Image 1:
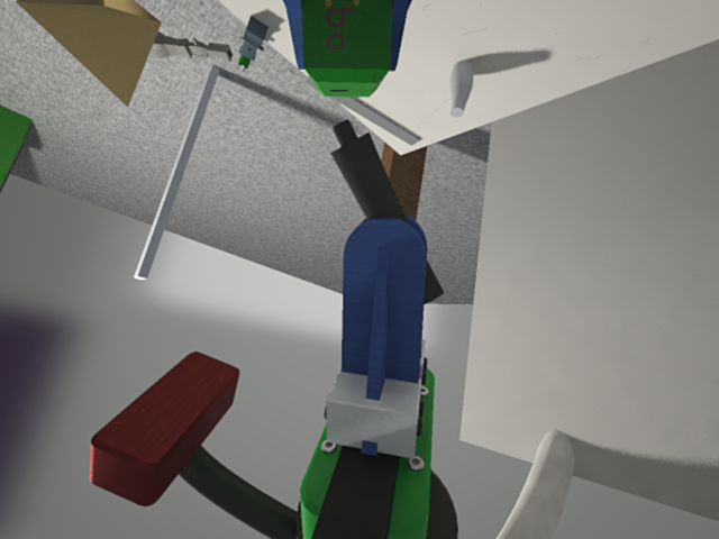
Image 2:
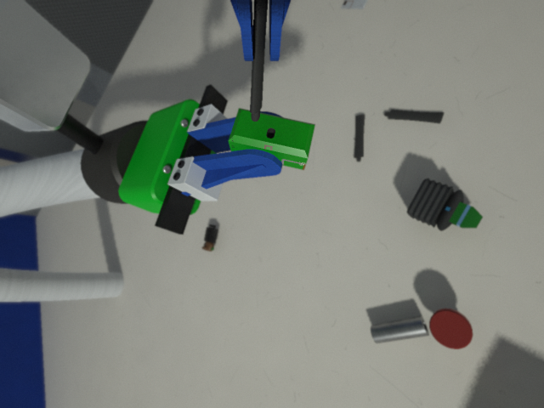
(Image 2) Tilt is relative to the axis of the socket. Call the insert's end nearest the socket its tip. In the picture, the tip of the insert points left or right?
left
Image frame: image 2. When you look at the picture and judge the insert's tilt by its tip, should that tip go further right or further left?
The tip should go further right.
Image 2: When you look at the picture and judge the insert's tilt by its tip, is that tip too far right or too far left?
The tip is too far left.
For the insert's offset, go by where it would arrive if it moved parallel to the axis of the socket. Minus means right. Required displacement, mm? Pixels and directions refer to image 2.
-7.0 mm
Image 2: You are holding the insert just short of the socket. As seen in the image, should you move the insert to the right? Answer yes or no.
Yes
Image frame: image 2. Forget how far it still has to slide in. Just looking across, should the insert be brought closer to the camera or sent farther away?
closer
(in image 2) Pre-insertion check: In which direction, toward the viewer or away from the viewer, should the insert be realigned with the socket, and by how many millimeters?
Toward the viewer, 2.0 mm
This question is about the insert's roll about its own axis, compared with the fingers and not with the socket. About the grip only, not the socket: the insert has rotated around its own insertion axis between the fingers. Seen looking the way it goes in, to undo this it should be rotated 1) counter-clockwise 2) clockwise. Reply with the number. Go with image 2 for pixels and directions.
1
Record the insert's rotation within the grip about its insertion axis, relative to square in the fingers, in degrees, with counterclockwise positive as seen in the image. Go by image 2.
-15°
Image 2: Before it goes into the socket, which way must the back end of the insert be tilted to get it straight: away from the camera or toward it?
The back end must be tilted 27° toward the camera.
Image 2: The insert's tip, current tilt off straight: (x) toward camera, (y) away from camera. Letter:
x
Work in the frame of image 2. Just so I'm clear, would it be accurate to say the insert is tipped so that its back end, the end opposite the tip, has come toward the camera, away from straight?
No
